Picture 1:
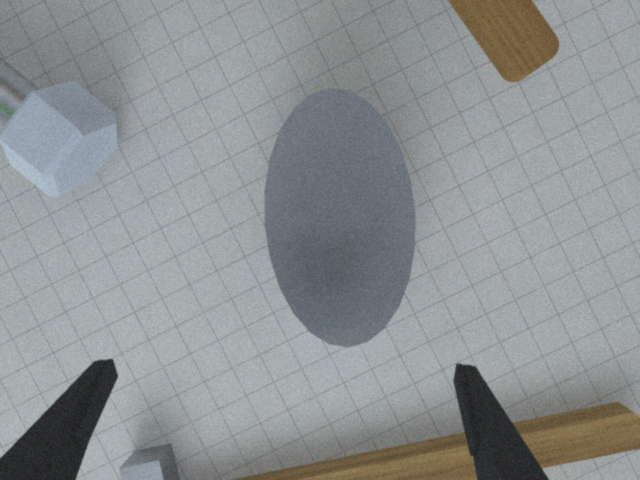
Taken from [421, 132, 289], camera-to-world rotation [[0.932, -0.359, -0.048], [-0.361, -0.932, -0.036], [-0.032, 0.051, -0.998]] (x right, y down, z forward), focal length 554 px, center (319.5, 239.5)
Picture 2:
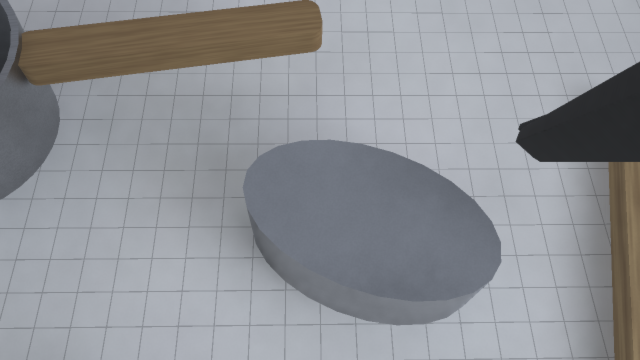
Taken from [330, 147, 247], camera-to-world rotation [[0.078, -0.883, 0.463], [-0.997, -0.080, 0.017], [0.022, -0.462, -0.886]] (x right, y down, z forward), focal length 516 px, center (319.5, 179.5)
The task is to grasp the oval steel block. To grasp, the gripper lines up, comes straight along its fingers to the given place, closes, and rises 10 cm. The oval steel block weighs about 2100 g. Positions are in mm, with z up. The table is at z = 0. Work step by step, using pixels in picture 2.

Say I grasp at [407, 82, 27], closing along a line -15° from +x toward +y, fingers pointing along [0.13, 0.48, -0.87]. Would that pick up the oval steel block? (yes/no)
Open fingertips: [453, 335] and [483, 204]
Their height above the table: 27 mm
Way in: clear.
The fingers overlap it by 19 mm from their tips.
They meet a corner or a slope.
That's too steep for friction to hold.
Answer: no
